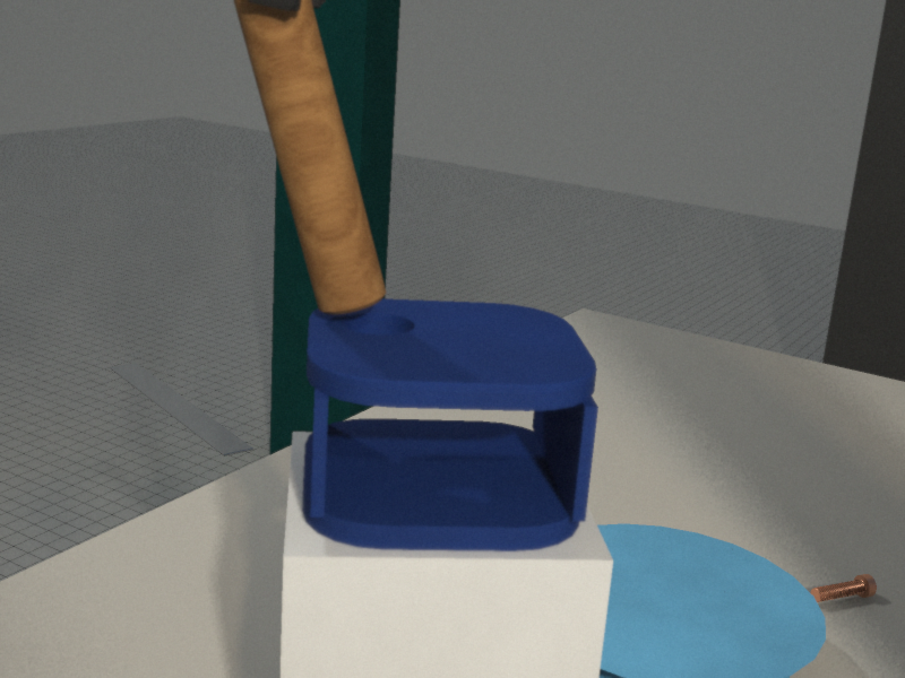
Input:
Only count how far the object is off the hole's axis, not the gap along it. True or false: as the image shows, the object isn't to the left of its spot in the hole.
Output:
False
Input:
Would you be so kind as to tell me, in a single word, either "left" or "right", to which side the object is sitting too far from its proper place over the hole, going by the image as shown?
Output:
left
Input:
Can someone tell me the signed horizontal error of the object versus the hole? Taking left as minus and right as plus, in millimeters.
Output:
-6.4 mm
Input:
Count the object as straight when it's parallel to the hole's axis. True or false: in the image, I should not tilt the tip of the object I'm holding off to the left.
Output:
False
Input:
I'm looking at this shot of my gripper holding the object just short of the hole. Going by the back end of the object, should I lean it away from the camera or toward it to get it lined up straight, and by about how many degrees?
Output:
Toward the camera, 2°
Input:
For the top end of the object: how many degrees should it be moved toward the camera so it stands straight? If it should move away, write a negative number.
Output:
+2°
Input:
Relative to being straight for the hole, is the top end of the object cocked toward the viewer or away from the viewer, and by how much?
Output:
Away from the viewer, 2°
